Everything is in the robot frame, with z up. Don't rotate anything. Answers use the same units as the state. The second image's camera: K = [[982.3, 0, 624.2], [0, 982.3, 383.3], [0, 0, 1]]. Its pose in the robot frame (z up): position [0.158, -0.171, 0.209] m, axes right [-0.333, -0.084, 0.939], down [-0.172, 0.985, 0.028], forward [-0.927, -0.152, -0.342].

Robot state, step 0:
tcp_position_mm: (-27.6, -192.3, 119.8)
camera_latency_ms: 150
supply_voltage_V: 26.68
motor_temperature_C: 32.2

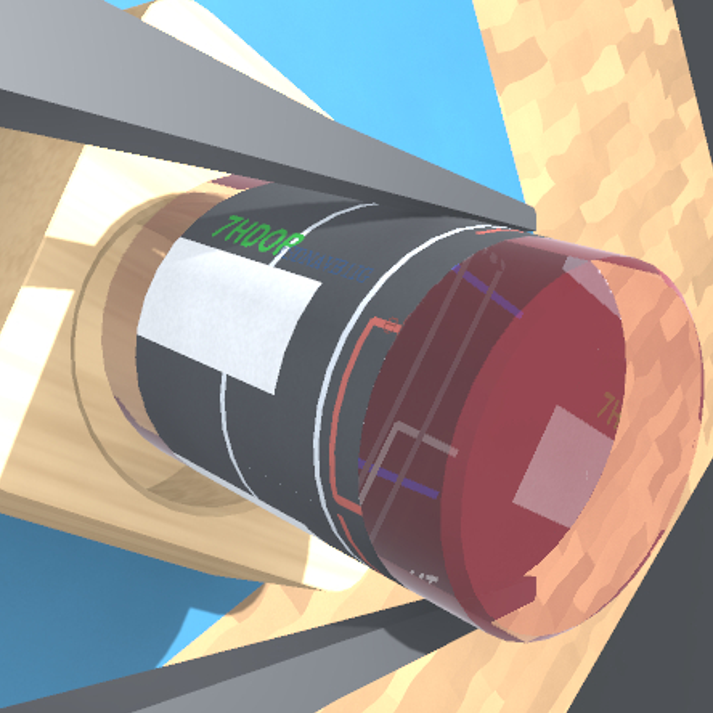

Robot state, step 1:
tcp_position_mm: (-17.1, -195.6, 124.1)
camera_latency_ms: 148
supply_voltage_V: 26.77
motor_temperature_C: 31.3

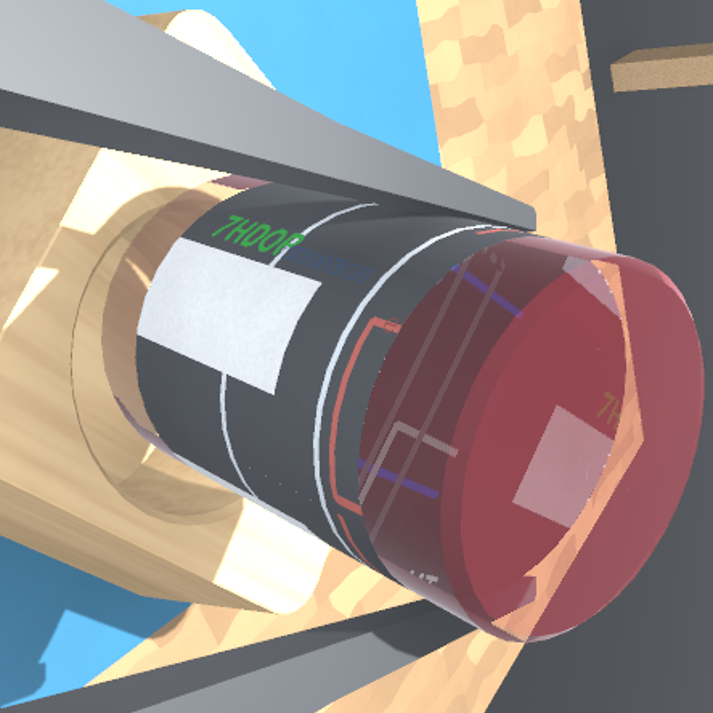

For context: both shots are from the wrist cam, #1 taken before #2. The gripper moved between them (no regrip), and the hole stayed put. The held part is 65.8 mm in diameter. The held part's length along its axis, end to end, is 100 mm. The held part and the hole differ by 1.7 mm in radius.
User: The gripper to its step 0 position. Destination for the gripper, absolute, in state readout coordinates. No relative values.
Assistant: (-27.6, -192.3, 119.8)
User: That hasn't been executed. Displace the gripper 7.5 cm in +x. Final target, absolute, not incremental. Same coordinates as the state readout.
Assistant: (57.9, -195.6, 124.1)
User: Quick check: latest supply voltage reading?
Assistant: 26.77 V
